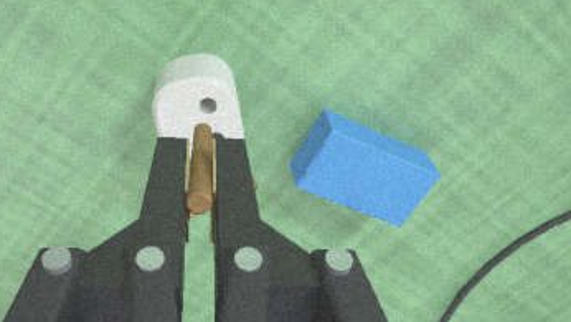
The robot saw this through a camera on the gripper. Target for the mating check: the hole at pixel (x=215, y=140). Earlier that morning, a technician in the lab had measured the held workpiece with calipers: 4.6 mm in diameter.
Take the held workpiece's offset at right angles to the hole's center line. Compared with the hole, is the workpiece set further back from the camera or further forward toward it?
Further forward

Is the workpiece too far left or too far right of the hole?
left

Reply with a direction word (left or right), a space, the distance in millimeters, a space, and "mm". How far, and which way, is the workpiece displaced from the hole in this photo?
left 3.5 mm

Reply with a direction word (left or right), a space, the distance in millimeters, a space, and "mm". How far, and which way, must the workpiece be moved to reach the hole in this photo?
right 3.5 mm

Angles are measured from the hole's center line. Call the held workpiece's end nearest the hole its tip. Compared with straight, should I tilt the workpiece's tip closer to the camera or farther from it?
Closer to the camera.

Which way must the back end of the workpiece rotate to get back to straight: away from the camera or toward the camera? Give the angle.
Away from the camera, 11°

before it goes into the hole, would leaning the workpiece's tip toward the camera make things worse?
no
